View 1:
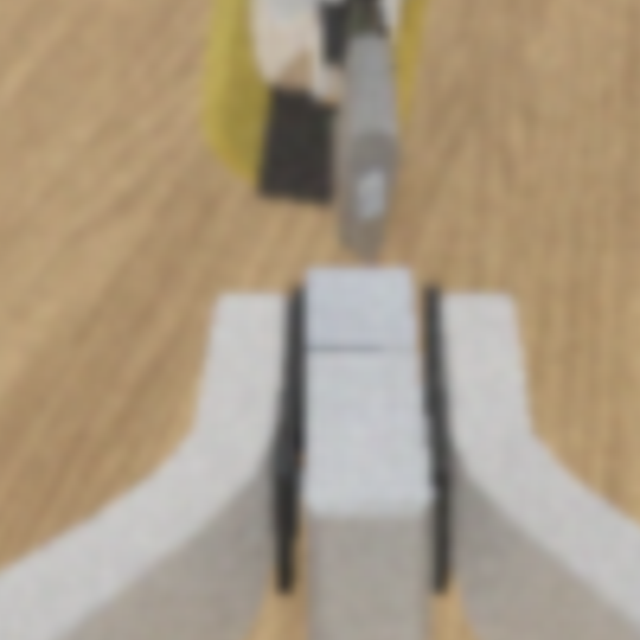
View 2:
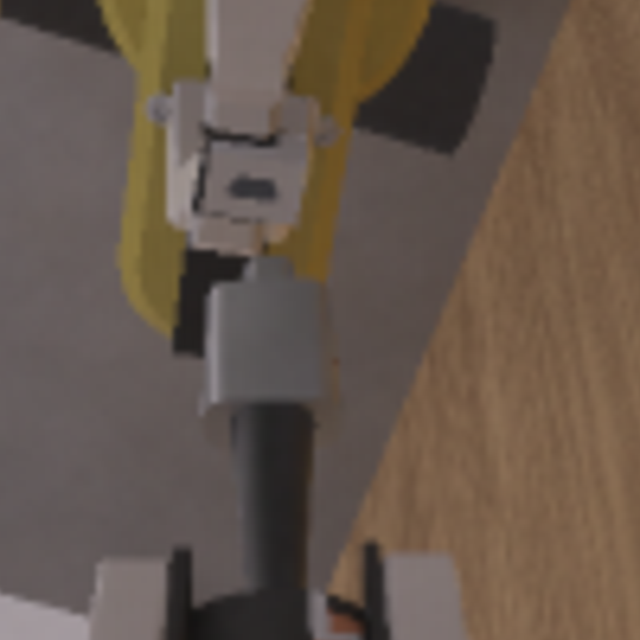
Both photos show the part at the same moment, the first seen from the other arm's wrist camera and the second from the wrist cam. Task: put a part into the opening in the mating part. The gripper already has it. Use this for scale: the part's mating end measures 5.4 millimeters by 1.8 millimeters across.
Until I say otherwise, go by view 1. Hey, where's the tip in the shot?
(369, 239)
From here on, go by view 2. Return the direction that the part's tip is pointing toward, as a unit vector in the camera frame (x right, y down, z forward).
[0.00, -0.38, 0.93]
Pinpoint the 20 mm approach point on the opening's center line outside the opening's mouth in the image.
(246, 250)
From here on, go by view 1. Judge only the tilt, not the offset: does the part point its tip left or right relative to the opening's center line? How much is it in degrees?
left, 1°
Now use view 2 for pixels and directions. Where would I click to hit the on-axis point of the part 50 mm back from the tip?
(274, 506)
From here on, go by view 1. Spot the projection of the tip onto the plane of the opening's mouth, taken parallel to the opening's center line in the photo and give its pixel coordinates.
(376, 364)
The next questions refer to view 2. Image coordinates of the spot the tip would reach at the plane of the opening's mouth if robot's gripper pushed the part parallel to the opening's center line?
(273, 202)
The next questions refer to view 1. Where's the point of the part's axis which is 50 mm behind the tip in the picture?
(363, 46)
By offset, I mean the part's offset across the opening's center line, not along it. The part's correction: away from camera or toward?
Toward the camera.
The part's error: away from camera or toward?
Away from the camera.
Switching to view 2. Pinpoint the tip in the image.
(268, 264)
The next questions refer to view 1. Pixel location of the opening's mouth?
(359, 335)
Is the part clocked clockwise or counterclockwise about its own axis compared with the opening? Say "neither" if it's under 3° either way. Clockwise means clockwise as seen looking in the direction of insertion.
counterclockwise
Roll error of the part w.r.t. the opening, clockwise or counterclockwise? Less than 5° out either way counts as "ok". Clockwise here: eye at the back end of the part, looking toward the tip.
counterclockwise
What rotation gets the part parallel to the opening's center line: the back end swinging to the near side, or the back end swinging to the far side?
near side
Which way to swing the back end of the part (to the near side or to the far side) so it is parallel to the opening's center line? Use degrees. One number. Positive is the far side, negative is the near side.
-2
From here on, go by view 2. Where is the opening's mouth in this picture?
(253, 188)
